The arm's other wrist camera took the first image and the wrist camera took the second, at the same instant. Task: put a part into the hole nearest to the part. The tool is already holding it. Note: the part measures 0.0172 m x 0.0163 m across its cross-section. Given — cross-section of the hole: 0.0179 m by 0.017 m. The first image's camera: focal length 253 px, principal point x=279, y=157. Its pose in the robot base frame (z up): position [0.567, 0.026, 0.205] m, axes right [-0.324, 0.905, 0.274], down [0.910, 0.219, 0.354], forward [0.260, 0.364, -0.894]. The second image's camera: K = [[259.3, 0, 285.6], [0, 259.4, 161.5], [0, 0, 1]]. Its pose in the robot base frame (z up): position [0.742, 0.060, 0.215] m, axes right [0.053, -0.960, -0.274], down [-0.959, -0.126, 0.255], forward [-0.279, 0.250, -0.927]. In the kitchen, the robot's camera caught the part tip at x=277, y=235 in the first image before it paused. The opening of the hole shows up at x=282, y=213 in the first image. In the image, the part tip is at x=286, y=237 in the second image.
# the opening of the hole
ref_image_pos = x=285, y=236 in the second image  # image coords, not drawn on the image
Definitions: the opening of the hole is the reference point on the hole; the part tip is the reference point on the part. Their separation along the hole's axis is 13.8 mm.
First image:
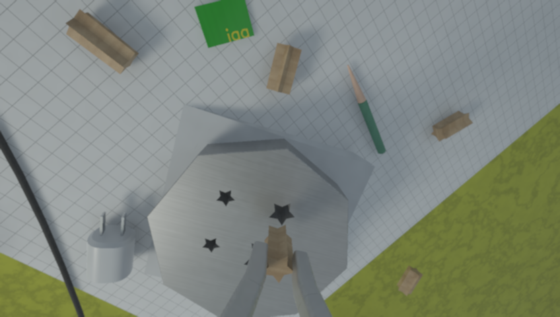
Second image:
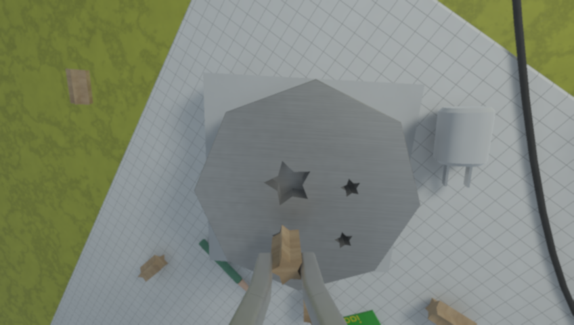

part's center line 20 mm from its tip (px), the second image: x=287, y=257
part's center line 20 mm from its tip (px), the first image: x=278, y=255
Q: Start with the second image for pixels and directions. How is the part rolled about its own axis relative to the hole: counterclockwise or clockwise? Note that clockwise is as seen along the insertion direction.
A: counterclockwise
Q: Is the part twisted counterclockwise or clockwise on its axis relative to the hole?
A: counterclockwise
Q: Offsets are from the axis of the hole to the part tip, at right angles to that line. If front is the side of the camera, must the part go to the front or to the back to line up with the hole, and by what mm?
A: To the back, 8.2 mm.
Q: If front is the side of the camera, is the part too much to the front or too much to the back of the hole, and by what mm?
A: Too much to the front, 8.2 mm.
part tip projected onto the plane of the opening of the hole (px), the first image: x=277, y=223
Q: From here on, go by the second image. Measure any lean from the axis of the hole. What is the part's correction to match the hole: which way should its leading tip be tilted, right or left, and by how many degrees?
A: Right, 3 degrees
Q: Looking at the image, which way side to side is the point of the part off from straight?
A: Left
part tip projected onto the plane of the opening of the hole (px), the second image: x=287, y=225
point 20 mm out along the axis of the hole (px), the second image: x=284, y=254
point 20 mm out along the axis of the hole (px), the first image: x=284, y=230
